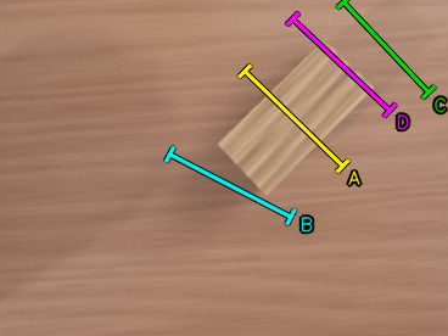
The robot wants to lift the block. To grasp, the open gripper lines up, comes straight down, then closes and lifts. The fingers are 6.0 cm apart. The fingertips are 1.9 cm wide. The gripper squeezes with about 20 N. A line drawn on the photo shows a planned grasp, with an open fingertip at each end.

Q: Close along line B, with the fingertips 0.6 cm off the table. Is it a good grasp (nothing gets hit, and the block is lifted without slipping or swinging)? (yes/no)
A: no
